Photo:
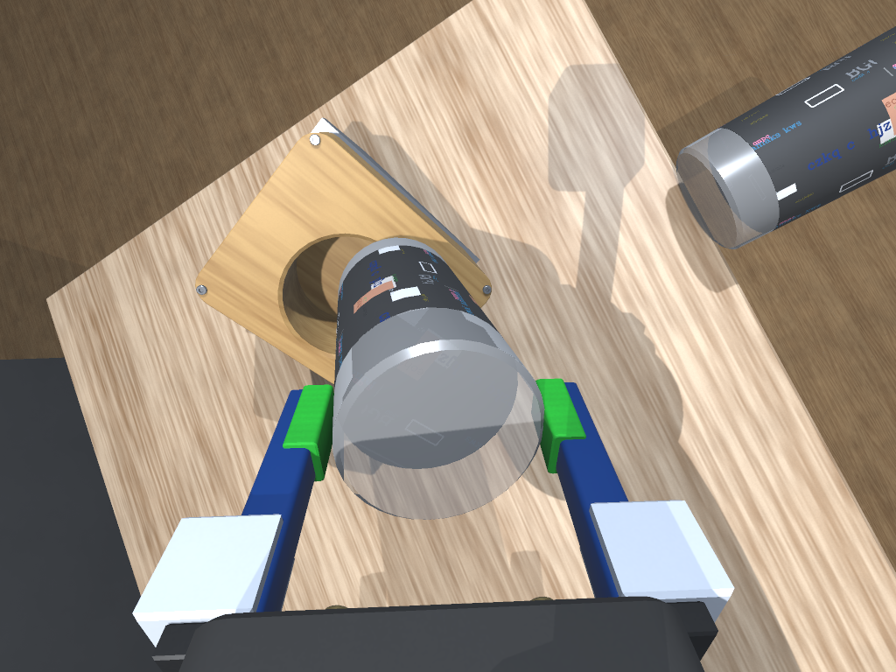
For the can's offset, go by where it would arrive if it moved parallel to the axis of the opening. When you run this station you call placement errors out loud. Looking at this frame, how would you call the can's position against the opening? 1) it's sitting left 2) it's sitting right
2

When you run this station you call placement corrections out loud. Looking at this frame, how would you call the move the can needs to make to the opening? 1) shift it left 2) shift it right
1

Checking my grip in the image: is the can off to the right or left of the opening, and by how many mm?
Right, 26 mm

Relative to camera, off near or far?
Near

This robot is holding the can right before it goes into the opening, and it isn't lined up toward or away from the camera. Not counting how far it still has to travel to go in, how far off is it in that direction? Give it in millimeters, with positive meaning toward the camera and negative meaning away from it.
+5 mm

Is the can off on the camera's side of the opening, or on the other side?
the camera's side

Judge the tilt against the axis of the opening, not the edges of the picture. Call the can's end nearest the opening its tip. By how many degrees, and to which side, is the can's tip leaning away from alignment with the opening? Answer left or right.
2 degrees, left

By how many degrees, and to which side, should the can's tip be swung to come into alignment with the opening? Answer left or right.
2 degrees, right

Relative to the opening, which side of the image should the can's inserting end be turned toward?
Right
